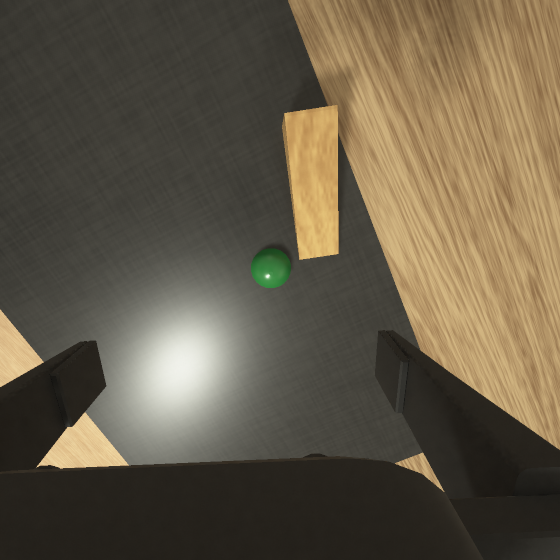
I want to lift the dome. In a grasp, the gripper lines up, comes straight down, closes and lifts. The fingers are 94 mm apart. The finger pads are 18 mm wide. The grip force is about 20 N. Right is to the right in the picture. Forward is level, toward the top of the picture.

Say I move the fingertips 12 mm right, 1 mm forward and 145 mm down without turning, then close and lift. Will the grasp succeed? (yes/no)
no
